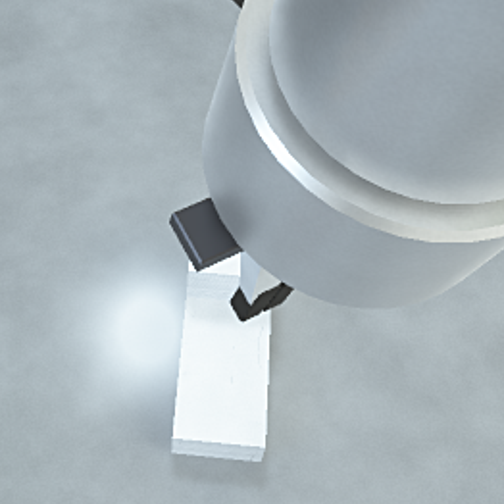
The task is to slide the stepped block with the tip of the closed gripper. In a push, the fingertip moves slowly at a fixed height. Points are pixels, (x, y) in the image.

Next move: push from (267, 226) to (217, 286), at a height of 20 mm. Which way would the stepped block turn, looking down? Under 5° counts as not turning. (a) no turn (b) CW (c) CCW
c
